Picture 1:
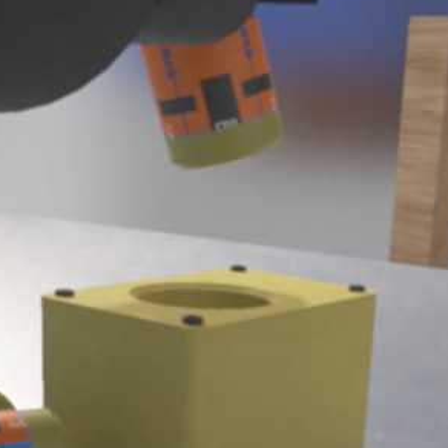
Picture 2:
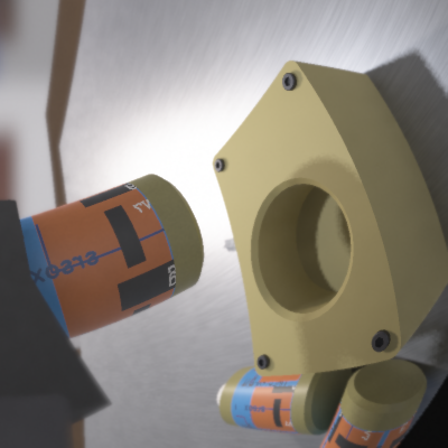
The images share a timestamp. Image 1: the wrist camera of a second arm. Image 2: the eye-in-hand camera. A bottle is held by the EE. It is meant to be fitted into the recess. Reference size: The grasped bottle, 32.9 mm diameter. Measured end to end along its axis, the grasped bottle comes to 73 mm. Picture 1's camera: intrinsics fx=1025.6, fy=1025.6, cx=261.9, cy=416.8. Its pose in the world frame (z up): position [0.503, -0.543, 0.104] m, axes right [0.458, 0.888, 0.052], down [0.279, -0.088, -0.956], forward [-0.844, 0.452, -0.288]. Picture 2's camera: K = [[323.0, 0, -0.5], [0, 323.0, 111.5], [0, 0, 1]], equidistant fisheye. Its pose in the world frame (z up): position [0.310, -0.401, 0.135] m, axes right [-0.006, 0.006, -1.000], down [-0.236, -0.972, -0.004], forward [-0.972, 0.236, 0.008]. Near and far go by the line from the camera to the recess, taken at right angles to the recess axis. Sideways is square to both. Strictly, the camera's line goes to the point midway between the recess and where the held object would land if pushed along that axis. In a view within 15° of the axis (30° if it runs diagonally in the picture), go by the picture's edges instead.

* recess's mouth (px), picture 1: x=204, y=294
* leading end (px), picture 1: x=228, y=154
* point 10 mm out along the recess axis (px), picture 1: x=205, y=258
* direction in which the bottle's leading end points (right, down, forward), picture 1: [0.23, 0.90, 0.37]
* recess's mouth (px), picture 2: x=295, y=251
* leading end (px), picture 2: x=173, y=228
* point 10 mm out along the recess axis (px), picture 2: x=274, y=259
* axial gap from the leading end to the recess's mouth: 37 mm
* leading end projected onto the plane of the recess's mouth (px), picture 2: x=268, y=211
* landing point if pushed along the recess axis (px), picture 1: x=223, y=285
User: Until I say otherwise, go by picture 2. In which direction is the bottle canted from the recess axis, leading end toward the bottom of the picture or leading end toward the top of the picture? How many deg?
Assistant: up, 16 deg
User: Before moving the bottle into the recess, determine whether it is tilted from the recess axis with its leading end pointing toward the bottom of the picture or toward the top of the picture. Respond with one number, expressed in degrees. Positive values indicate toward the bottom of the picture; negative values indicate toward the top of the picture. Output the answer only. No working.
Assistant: -16
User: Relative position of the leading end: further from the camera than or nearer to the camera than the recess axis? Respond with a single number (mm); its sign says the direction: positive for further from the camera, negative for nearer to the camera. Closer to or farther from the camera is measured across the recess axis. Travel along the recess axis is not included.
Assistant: 9
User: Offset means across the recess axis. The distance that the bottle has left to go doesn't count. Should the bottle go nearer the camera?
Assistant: Yes
